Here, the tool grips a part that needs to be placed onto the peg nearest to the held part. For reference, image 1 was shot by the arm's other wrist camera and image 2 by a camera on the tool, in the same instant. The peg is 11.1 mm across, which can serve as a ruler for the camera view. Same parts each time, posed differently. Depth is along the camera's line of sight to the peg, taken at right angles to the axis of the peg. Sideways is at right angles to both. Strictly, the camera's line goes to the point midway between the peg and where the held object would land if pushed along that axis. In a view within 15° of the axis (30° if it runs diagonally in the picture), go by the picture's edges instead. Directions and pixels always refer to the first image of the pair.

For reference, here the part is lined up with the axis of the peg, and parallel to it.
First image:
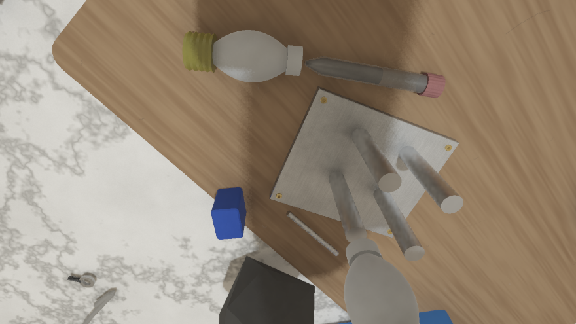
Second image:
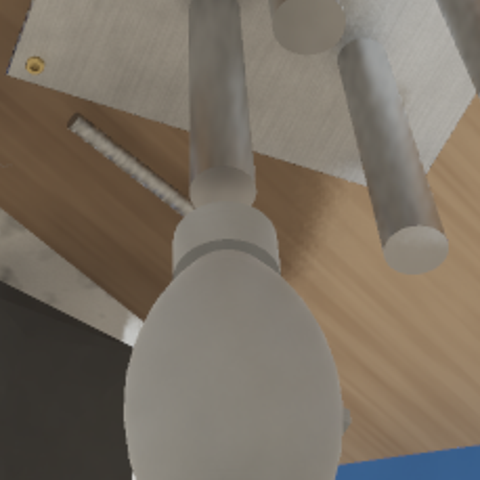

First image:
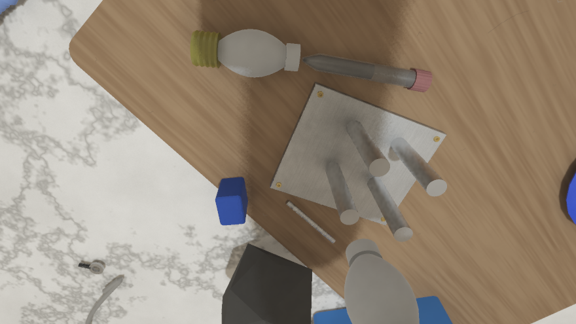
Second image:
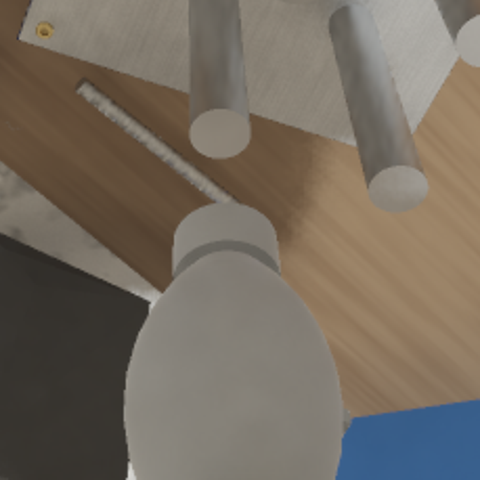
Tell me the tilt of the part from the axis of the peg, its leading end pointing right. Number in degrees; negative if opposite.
0

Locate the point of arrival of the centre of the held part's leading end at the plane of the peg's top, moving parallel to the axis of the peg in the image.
(349, 217)

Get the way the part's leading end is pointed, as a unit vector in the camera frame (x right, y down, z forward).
[0.00, -0.42, 0.91]

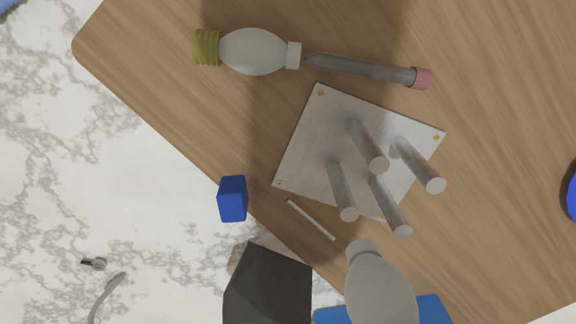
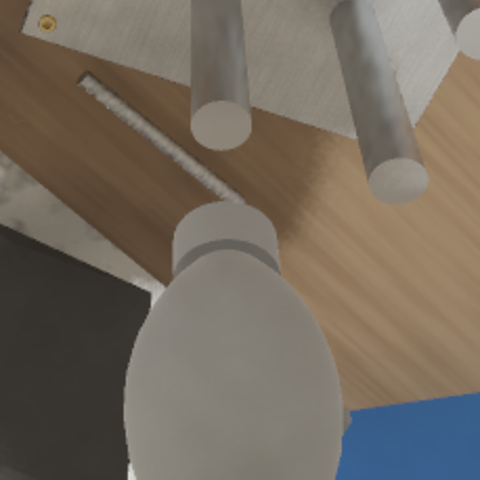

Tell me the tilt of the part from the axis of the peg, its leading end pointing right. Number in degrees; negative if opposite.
0

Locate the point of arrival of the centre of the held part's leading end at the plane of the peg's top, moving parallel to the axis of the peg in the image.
(349, 214)

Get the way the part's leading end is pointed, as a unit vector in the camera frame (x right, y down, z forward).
[0.00, -0.43, 0.90]

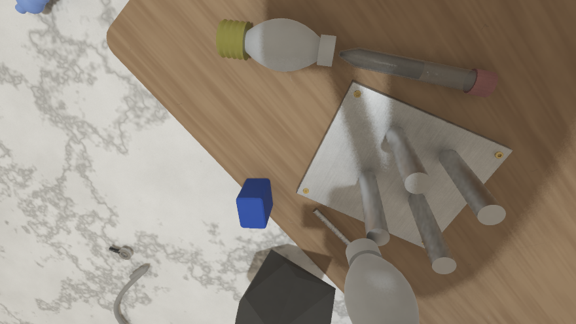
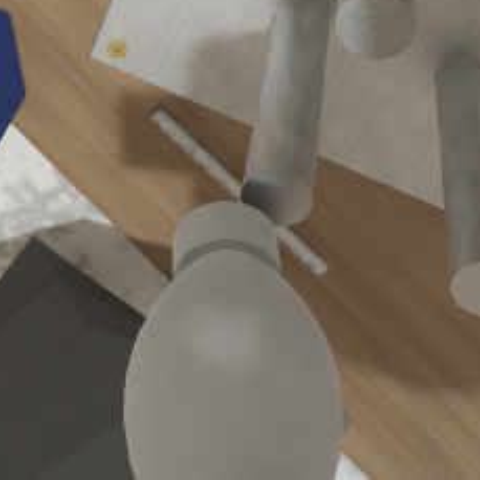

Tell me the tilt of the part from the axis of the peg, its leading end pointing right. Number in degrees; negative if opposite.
-10

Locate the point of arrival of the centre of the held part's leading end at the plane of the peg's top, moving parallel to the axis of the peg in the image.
(361, 245)

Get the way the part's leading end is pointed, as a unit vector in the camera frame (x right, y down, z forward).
[0.00, -0.43, 0.90]

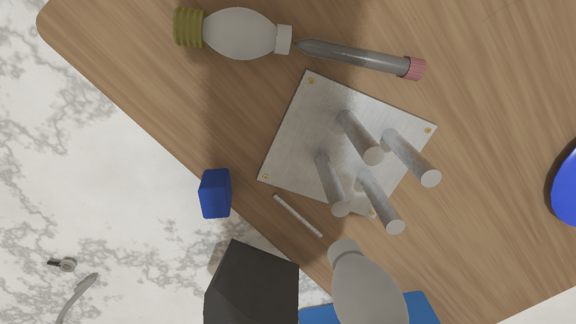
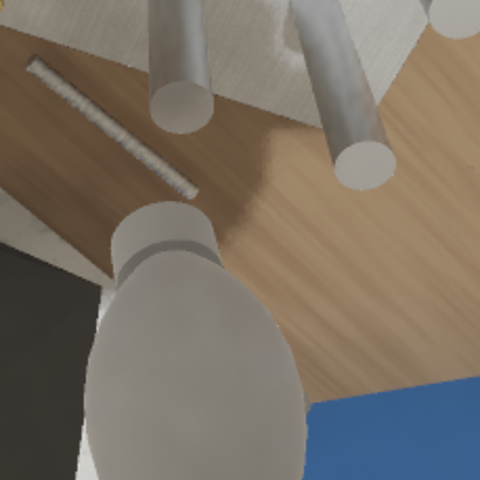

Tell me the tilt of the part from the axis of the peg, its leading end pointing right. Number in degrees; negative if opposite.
-6

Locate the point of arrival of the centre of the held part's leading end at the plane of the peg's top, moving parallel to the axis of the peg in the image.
(332, 221)

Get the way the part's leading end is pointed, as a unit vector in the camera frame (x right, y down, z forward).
[-0.17, -0.43, 0.89]
